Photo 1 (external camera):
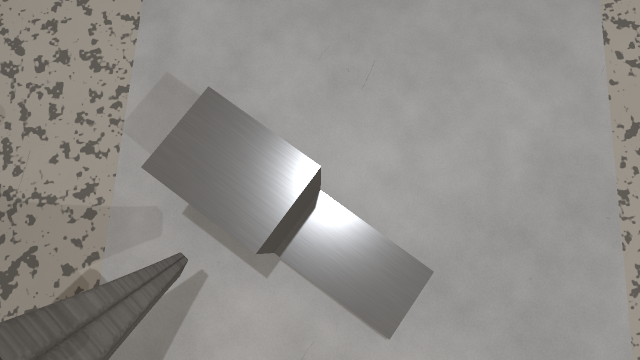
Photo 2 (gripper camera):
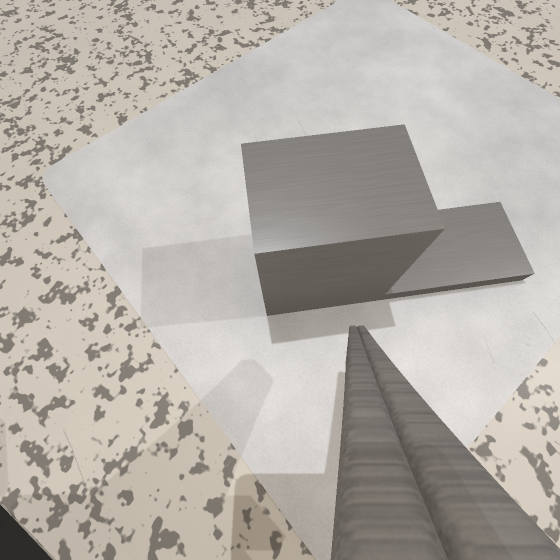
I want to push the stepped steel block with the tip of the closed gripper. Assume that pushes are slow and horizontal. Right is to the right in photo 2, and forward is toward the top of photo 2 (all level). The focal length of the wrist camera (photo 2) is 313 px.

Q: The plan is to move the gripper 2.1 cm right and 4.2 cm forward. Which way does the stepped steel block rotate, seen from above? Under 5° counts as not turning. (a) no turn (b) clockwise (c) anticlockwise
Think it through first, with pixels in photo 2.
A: The push goes from [354, 343] to [398, 237].
In photo 2, it goes mostly up.
The center of mass is at [344, 239]. Projected to the push's height, it's at [349, 224].
The push's line passes right of the center of mass.
Pushing up, right of the center of mass, turns it counterclockwise.
Answer: c

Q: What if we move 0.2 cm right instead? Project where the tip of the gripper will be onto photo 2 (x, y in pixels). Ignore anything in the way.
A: [358, 343]

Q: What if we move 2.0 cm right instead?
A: [410, 343]

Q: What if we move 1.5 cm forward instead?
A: [350, 301]
